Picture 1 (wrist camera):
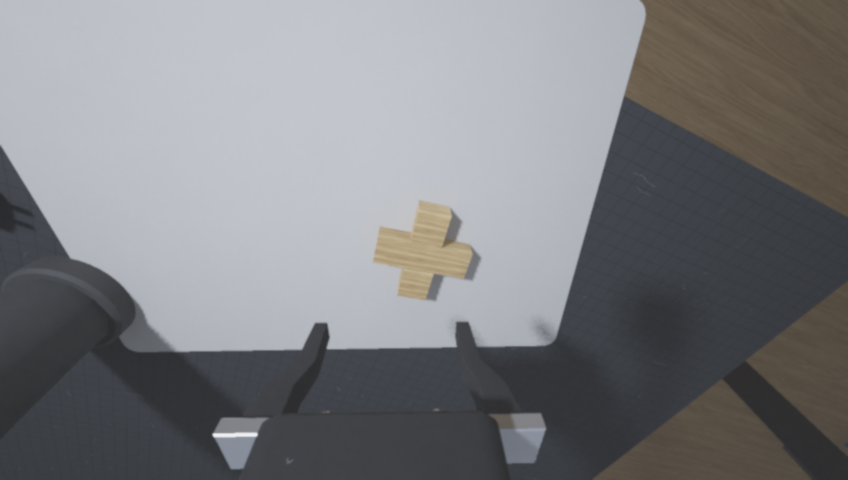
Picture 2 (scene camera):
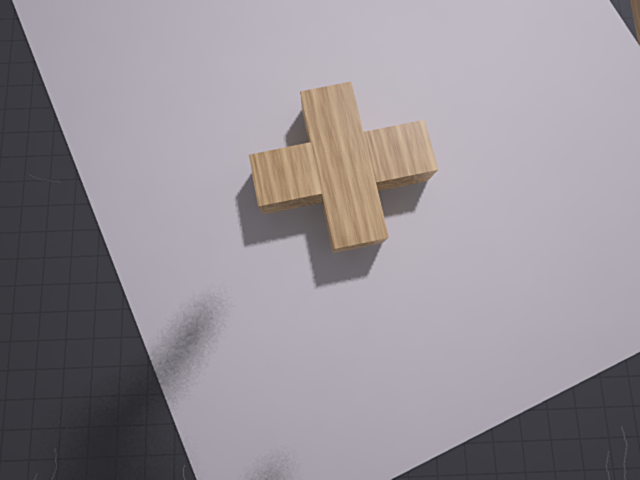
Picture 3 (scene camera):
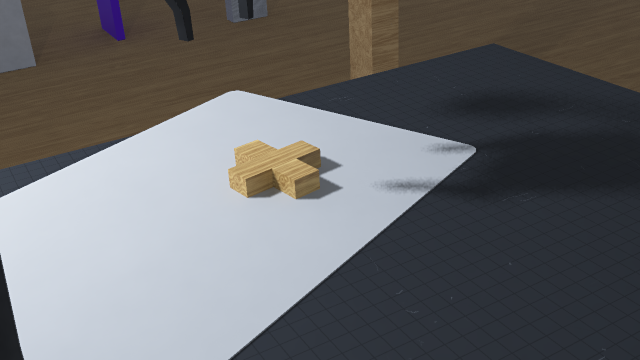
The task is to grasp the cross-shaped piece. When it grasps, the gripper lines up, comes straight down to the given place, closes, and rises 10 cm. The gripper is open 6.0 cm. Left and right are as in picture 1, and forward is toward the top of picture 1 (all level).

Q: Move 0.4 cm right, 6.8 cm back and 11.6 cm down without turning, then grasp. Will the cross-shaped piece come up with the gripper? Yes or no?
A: Yes
